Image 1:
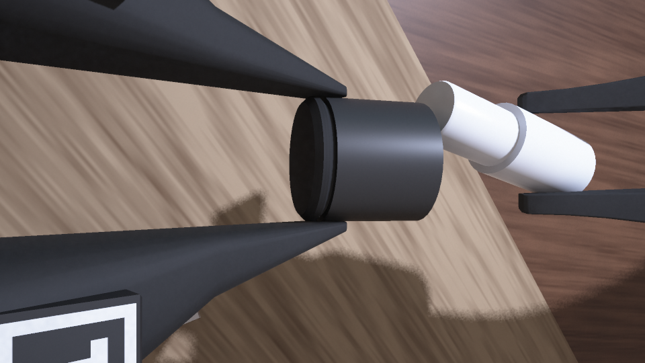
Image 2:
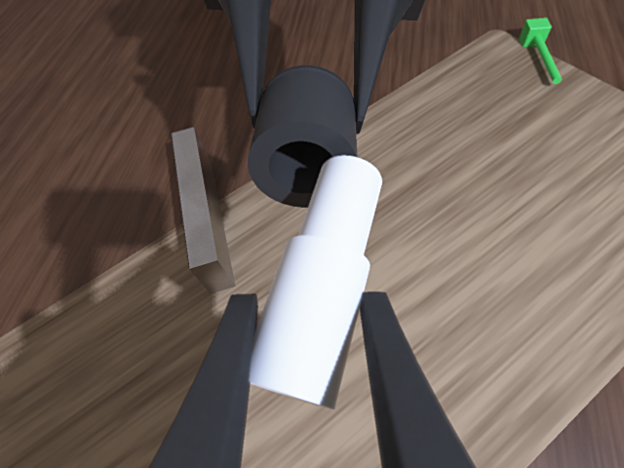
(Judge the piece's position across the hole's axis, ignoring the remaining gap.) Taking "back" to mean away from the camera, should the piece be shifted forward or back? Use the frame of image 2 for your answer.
back
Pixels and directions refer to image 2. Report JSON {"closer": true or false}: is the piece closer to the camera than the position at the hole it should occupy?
{"closer": true}
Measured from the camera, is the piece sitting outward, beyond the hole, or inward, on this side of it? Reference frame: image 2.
Inward
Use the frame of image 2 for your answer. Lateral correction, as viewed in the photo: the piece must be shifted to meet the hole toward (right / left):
Left
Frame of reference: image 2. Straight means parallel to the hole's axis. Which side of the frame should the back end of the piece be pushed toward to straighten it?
Right
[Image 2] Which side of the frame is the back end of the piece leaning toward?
Left
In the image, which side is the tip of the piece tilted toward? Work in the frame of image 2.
Right
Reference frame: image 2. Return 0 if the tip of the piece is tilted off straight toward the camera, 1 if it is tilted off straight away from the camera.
0
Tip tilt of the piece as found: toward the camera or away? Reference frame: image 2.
As found, the tip is tilted 15° toward the camera.
